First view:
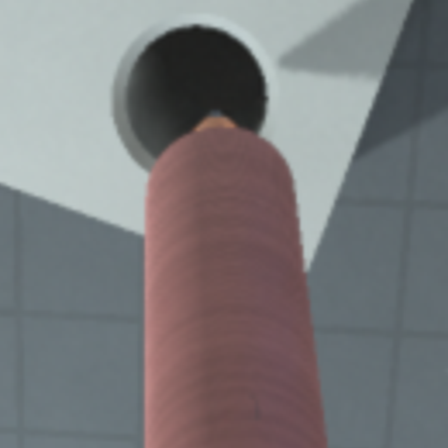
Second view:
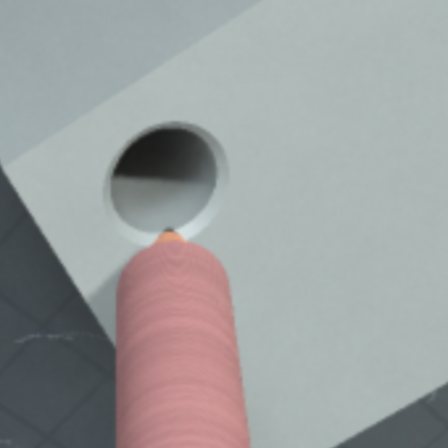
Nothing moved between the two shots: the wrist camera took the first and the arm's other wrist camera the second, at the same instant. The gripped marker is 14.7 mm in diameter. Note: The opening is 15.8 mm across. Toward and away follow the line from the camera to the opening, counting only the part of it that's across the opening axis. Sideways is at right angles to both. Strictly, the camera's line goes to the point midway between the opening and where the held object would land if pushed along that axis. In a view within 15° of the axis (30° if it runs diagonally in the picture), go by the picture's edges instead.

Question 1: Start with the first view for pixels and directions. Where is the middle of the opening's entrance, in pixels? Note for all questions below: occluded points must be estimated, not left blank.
(195, 102)
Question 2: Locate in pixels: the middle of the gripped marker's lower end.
(215, 117)
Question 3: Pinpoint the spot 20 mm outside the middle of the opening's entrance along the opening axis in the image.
(174, 143)
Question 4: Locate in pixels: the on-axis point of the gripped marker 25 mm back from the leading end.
(222, 230)
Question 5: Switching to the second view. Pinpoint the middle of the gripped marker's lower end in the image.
(168, 232)
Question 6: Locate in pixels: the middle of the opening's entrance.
(166, 186)
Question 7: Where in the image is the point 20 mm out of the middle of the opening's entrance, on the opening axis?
(206, 255)
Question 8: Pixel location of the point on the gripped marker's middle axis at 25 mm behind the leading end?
(174, 319)
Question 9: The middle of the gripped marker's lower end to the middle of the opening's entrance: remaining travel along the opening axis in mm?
9 mm
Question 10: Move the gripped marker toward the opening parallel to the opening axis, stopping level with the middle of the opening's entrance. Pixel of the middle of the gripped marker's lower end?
(152, 203)
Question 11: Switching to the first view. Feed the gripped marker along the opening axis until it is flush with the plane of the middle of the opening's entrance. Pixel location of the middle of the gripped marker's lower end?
(222, 101)
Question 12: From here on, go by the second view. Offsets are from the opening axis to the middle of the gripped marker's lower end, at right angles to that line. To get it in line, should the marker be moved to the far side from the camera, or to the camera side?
To the camera side, 1 mm.
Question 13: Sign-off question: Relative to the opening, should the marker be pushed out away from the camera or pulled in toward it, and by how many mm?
In toward the camera, 1 mm
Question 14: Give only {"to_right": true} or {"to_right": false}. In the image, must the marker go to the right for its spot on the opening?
{"to_right": true}
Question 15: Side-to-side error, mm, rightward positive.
-3 mm
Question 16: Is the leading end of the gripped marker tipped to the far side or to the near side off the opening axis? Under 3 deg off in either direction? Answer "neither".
Far side
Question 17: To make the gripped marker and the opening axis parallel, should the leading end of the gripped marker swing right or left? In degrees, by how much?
10 deg left
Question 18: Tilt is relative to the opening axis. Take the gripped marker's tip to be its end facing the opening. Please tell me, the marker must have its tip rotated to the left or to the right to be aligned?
To the left.
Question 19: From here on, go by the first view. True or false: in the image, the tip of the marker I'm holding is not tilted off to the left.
False
